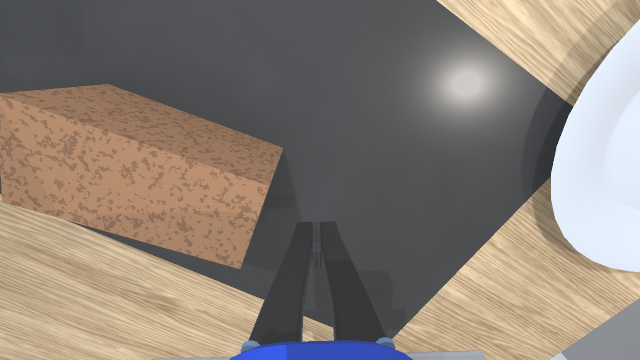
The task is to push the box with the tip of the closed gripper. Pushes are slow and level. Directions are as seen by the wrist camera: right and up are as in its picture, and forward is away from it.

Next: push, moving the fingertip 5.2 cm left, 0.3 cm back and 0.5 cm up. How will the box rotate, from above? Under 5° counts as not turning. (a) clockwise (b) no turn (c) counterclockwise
a
